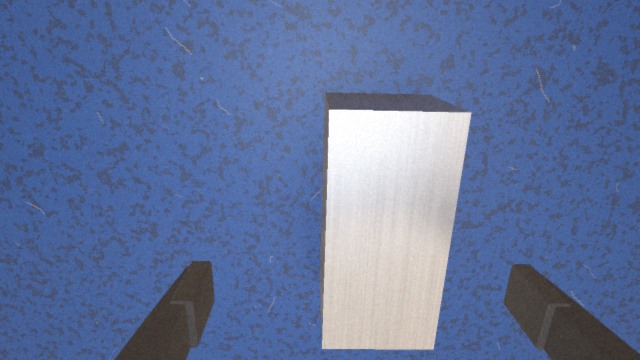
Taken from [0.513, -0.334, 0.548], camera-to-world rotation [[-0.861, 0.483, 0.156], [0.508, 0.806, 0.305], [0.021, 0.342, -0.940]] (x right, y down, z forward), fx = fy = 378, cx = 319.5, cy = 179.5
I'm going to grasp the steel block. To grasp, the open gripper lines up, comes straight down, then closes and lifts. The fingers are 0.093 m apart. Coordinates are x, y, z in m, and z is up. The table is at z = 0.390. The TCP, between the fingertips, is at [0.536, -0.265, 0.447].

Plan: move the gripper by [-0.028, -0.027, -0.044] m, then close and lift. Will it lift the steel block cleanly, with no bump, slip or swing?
No.

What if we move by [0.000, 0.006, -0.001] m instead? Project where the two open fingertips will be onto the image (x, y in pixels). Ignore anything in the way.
[225, 293] and [511, 295]

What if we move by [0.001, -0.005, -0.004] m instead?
[204, 264] and [492, 267]

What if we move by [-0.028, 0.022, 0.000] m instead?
[326, 291] and [611, 293]

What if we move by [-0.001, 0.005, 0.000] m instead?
[223, 291] and [513, 293]

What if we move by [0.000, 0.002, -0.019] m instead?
[230, 254] and [483, 257]

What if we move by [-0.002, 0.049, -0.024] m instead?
[302, 331] and [525, 332]

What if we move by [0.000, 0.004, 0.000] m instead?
[220, 289] and [510, 292]
